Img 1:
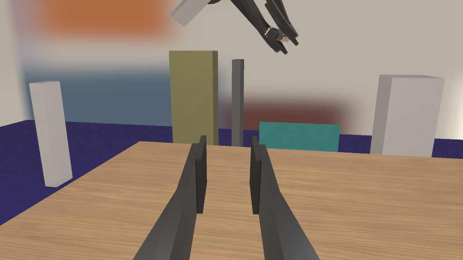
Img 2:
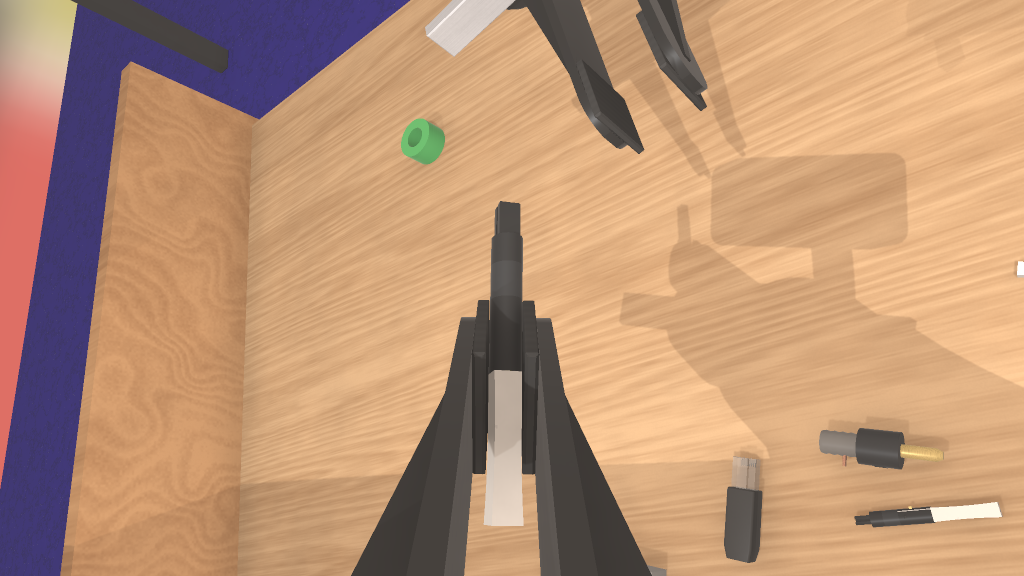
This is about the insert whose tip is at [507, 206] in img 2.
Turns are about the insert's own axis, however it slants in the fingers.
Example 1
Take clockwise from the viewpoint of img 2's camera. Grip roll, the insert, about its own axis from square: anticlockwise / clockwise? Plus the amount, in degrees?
clockwise, 14°
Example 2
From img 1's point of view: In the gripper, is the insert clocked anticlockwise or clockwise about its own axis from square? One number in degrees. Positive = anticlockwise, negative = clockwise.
14
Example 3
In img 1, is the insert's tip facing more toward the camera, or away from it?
toward
